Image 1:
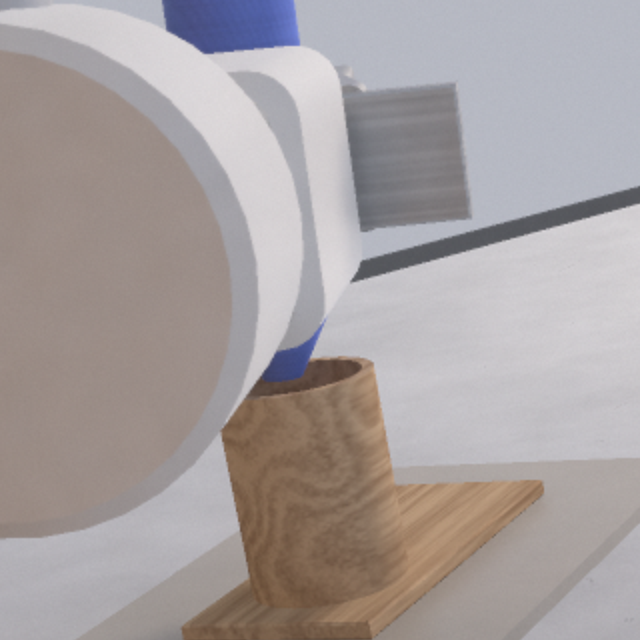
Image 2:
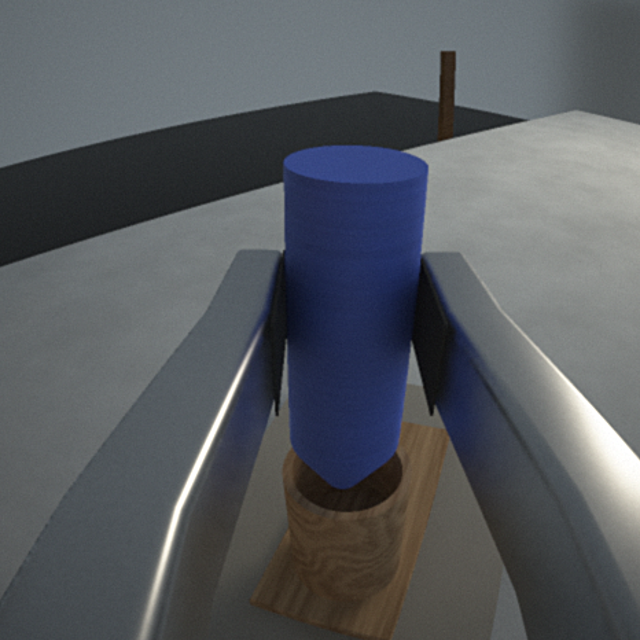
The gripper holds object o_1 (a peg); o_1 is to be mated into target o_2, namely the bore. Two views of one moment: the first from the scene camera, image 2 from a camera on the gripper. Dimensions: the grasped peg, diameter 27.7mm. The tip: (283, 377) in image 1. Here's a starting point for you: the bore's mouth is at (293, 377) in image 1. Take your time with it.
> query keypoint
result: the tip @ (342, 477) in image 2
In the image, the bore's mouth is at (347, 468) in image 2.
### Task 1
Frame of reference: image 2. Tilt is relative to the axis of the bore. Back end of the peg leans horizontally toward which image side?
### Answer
Right
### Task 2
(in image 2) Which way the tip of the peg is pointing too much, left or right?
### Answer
It points too much to the left.
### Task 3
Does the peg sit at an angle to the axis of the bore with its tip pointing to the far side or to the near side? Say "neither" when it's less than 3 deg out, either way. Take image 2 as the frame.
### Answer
neither
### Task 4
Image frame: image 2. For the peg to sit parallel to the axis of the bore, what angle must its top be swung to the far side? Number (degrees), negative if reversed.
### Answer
-1
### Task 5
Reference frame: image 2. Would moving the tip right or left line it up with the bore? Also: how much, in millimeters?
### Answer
Right, 1.4 mm
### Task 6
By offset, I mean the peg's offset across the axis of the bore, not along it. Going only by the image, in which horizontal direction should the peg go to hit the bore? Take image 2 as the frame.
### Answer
Rightward
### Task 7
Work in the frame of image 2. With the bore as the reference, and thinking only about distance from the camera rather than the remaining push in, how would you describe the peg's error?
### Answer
Closer to the camera than the target
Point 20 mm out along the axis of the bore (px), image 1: (277, 291)
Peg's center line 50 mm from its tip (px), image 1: (250, 154)
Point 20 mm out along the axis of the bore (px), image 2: (347, 418)
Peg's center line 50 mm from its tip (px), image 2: (349, 325)
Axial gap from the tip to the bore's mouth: 1.2 mm
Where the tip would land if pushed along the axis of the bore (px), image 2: (342, 479)
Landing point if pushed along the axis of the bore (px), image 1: (284, 382)
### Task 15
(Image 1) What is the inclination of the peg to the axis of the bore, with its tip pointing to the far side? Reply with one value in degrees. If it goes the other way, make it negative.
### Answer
-1
